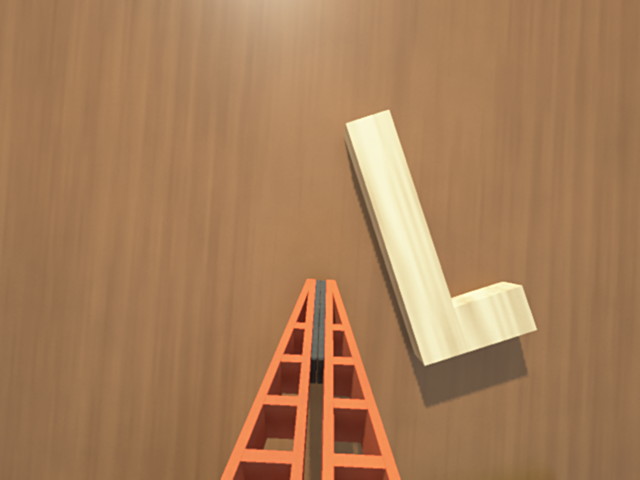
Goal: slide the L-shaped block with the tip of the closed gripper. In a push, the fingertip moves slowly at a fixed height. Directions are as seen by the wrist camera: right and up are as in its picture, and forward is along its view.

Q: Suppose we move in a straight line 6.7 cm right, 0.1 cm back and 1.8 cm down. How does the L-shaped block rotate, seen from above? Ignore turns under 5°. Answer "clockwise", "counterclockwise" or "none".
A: counterclockwise
